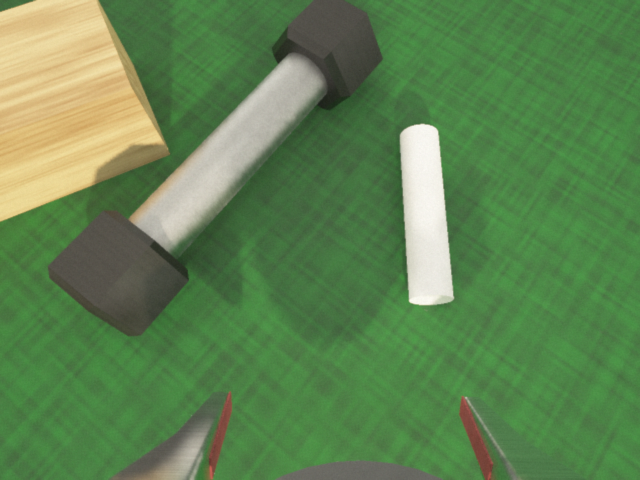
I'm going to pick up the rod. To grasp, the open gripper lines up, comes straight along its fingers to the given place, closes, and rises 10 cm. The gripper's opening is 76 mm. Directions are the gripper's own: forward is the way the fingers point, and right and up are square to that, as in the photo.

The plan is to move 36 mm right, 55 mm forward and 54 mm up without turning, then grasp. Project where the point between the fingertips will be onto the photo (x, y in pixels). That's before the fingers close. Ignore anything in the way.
(432, 203)

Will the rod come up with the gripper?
No
